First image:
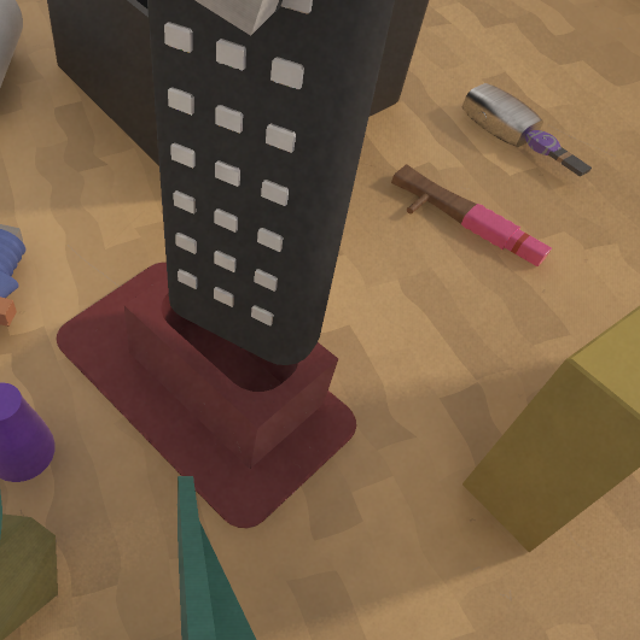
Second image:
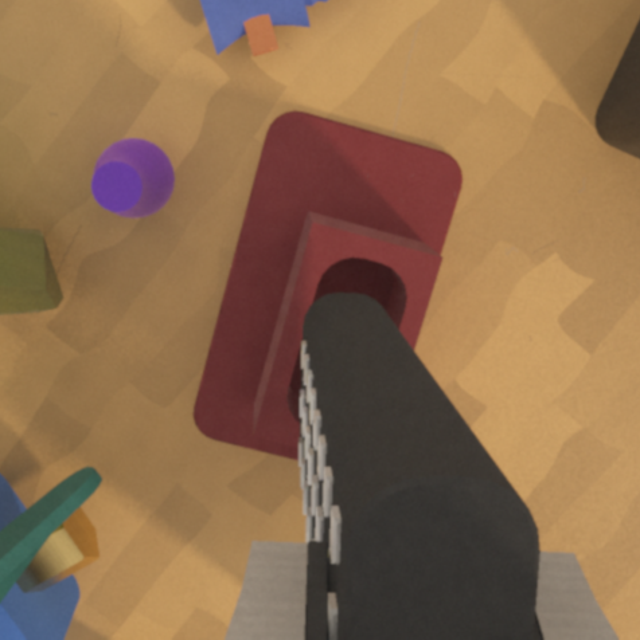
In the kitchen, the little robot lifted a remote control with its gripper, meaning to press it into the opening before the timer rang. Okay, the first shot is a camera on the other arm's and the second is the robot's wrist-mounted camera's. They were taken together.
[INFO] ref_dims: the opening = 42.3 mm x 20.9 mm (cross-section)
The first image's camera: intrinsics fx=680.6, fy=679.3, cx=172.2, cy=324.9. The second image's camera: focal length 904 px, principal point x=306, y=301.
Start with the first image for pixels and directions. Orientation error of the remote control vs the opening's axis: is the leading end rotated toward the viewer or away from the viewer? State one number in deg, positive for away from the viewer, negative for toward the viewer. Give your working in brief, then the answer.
If it were straight, the remote control would be seen about 37° from end-on
It's seen about 38° from end-on
Its back end leans 38 - 37 = 1° away from the viewer, so its leading end points toward the viewer
Answer: -1
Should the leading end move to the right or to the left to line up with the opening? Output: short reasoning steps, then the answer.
Leading end at x=242, y=315, opening at x=228, y=331
Gap along the axis ≈ 12.5 mm
Pushed straight in, it lands at x=239, y=342
Its miss has a component of 12.4 px to the right
Scale that way ≈ 3.71 px/mm
Offset = 12.4 / 3.71 = 3.3 mm
Answer: left
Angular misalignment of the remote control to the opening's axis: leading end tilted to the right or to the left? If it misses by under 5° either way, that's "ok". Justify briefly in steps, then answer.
Leading end at x=242, y=315
50 mm back along its center line: x=253, y=158
If it were straight, that would be at x=261, y=160
The difference has a component of 8.5 px to the left
At about 5.15 px/mm, that's 8.5 / 5.15 = 1.7 mm
Its back end leans asin(1.7 / 50) = 2° that way, so its leading end points to the right
Answer: ok
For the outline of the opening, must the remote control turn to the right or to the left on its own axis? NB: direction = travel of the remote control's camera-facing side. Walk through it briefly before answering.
Across its leading end, its midline runs from x=179, y=283 to x=311, y=348
Matched to the opening, that would run from x=191, y=273 to x=300, y=360
So it's rolled about 14° to the right
Answer: left
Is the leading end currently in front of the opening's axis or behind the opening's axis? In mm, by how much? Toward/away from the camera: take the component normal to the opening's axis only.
3.5 mm in front
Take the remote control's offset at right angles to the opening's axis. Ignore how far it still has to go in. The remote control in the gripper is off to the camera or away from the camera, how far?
To the camera, 3.5 mm.
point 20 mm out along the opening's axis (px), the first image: x=232, y=284
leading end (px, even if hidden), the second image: x=343, y=382
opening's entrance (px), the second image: x=346, y=348
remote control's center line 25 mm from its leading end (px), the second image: x=354, y=416
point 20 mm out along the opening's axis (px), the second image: x=355, y=372
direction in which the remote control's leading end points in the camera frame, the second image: [-0.04, -0.17, 0.99]
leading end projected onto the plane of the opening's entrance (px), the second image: x=338, y=367
